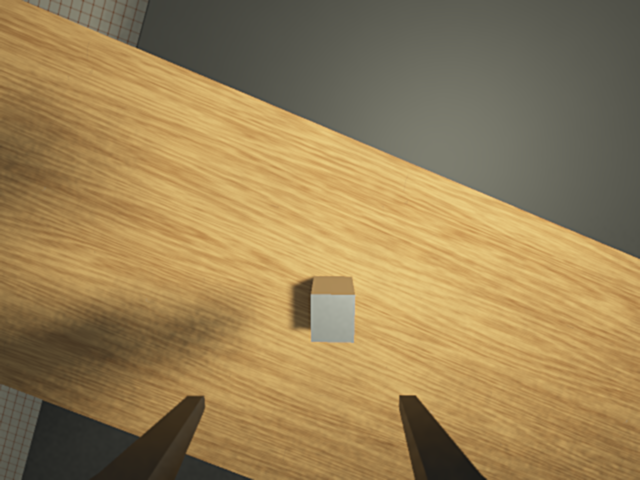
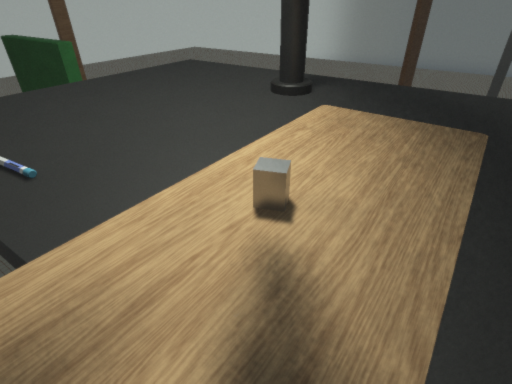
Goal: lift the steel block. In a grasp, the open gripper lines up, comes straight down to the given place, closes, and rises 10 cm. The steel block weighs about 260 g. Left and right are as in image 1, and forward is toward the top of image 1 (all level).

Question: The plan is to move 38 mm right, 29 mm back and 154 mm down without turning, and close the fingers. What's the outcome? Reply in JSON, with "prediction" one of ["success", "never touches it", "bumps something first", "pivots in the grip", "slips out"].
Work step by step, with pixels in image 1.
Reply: Open fingertips: (335, 310) and (421, 309)
Their height above the table: 24 mm
Way in: a finger hits the steel block at (336, 322).
Answer: {"prediction": "bumps something first"}

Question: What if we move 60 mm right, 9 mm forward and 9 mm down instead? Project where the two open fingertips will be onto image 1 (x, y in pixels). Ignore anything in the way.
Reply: (412, 358) and (601, 358)

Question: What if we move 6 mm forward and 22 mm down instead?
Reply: (222, 346) and (388, 345)

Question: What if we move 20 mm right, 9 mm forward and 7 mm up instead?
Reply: (270, 385) and (481, 385)
